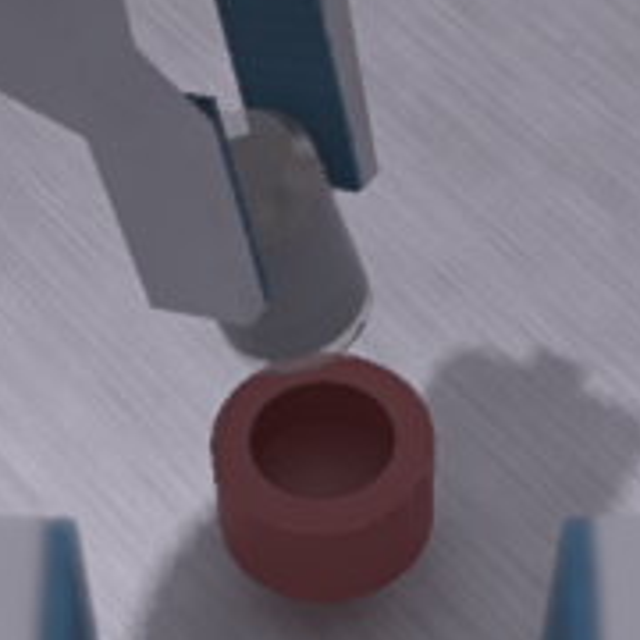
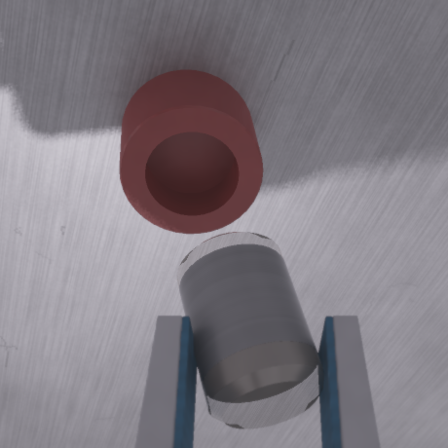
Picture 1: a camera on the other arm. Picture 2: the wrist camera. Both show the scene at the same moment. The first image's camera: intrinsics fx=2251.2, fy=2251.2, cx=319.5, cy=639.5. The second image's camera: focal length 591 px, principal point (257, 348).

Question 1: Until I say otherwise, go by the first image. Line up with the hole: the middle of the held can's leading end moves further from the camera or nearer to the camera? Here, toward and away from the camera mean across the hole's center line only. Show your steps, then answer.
The first image: leading end at (302, 319), hole at (322, 439)
The second image: leading end at (227, 262), hole at (192, 176)
Let g be the gap along the axis, d the offset away from the first image's camera, and s the offset to the right in the first image
s ≈ -1.8 mm
In the first image it looks 16.7 mm out along the axis: 0.6 g + 0.8 d = 16.7
In the second image it looks 5.3 mm across the axis (right is positive): -0.85 d - 0.53 s = 5.3
Solving: g = 34.7 mm, d = -5.1 mm
=> Further
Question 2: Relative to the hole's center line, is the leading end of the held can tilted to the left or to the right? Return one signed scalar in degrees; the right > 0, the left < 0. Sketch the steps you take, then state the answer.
Leading end at (302, 319)
20 mm back along its center line: (258, 227)
If it were straight, that would be at (295, 221)
The difference has a component of 37.7 px to the left
At about 7.61 px/mm, that's 37.7 / 7.61 = 5.0 mm
Its tail end leans asin(5.0 / 20) = 14° that way, so its leading end points to the right
=> 14
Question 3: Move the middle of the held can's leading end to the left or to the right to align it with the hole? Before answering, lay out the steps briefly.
Leading end at (302, 319), hole at (322, 439)
Gap along the axis ≈ 34.9 mm
Pushed straight in, it lands at (311, 467)
Its miss has a component of 12.0 px to the left
Scale that way ≈ 6.55 px/mm
Offset = 12.0 / 6.55 = 1.8 mm
=> Right
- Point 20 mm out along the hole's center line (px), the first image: (317, 357)
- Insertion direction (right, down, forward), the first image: [0.04, 0.52, 0.85]
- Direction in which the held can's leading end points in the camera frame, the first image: [0.28, 0.49, 0.82]
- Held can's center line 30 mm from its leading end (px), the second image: (266, 392)
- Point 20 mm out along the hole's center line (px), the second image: (197, 225)
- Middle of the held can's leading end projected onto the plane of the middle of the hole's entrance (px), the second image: (214, 170)
